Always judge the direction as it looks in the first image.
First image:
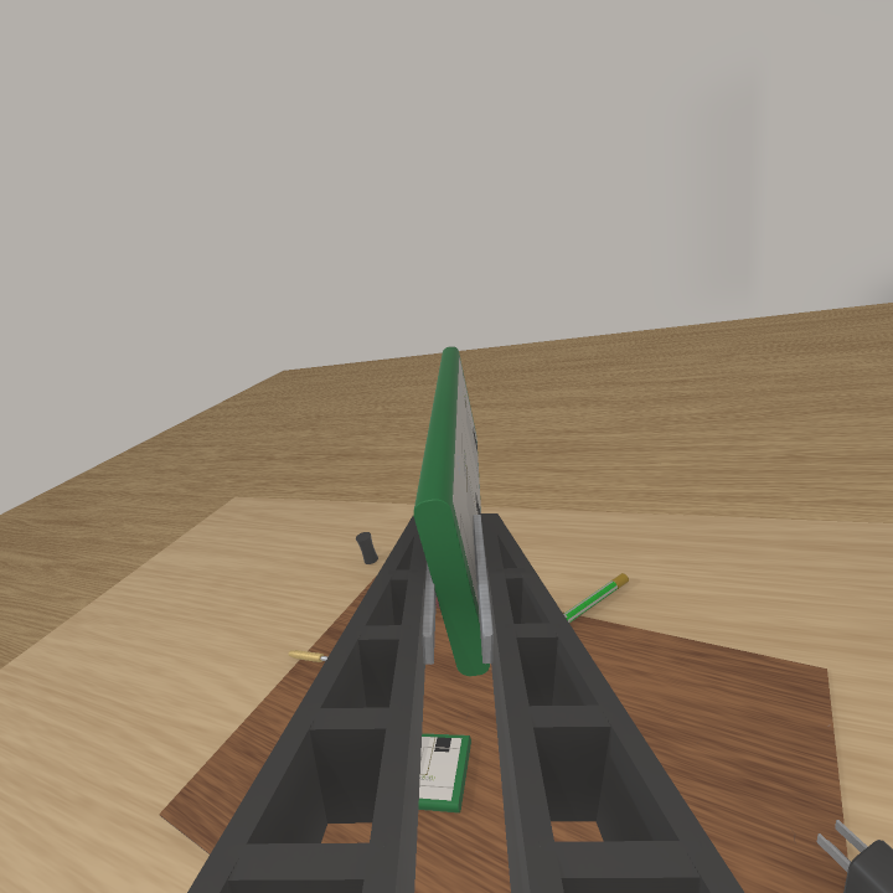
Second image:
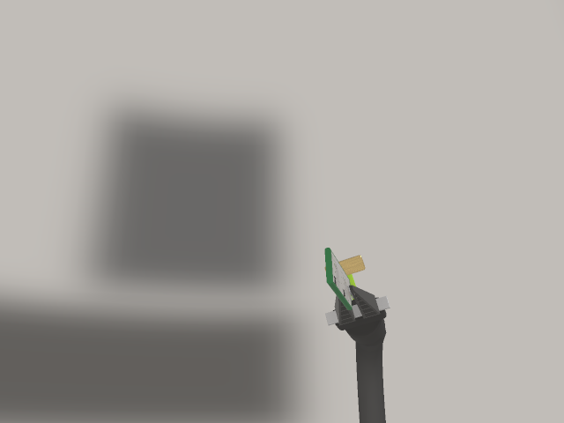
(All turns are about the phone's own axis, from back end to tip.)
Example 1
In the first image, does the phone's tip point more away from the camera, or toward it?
Away

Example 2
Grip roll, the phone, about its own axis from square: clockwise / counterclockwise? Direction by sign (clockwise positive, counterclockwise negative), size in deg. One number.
-11
